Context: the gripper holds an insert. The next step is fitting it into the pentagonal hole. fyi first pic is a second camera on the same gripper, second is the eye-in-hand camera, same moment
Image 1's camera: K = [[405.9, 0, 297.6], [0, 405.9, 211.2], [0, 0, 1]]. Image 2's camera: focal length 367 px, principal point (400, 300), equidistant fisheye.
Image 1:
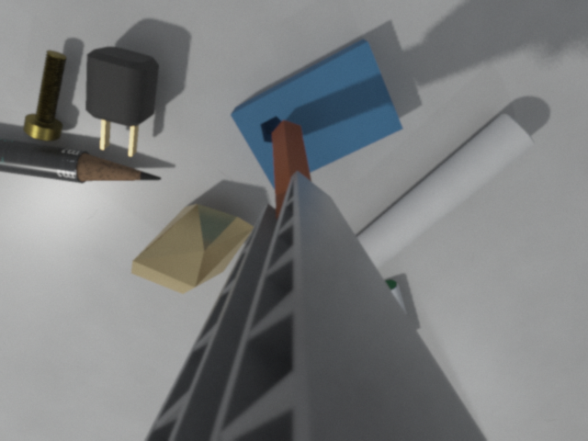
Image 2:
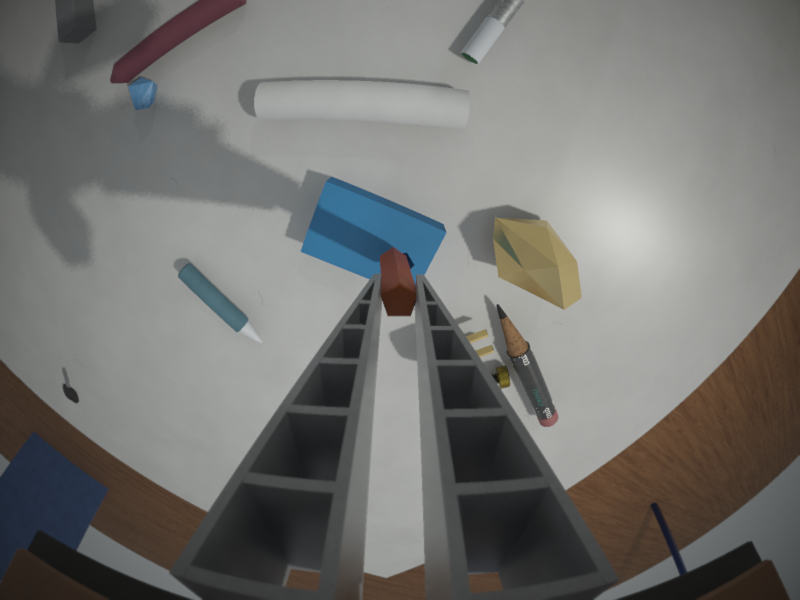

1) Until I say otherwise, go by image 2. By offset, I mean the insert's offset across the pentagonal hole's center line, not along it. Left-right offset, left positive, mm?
4.4 mm
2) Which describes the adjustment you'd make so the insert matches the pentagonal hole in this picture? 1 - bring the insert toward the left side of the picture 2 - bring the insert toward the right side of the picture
2
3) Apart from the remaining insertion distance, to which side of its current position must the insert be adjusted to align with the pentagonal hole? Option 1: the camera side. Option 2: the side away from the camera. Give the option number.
2
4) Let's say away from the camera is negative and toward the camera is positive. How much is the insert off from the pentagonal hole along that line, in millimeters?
+4.2 mm
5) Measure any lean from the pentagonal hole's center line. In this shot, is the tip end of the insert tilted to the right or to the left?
It's tilted to the left.
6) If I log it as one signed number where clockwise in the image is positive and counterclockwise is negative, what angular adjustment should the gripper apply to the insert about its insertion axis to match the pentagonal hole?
23°
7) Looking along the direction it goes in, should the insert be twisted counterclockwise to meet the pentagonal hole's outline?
No.
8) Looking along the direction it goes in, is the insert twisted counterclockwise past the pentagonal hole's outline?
Yes.
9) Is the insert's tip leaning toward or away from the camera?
It's leaning away from the camera.
